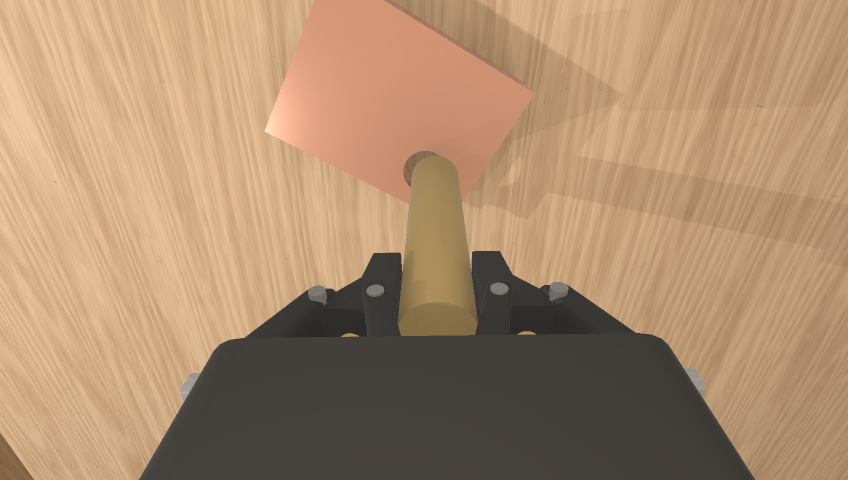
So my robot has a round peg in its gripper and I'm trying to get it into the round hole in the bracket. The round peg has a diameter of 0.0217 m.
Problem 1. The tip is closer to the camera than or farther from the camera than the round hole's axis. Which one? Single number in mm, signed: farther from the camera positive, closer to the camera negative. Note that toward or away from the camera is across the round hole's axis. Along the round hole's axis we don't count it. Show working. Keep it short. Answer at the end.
Tip at [435, 177], round hole at [425, 172]
Gap along the axis ≈ 10.7 mm
Pushed straight in, it lands at [434, 169]
Its miss has a component of 3.0 px closer to the camera
Scale that way ≈ 1.93 px/mm
Offset = 3.0 / 1.93 = 1.6 mm
So: -1.6
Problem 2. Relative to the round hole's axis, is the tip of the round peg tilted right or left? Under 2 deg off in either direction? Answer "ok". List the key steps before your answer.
Tip at [435, 177]
50 mm back along its center line: [436, 230]
If it were straight, that would be at [436, 230]
The difference has a component of 0.0 px right
At about 2.7 px/mm, that's 0.0 / 2.7 = 0.0 mm
Its tail end leans asin(0.0 / 50) = 0° that way
So: ok
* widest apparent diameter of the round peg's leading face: 46 px
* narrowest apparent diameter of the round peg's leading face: 43 px
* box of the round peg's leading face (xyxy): [411, 155, 458, 198]
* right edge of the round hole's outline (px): [448, 172]
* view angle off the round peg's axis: 23 deg
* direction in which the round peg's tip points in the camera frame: [0.01, -0.51, 0.86]
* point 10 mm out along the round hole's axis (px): [425, 180]
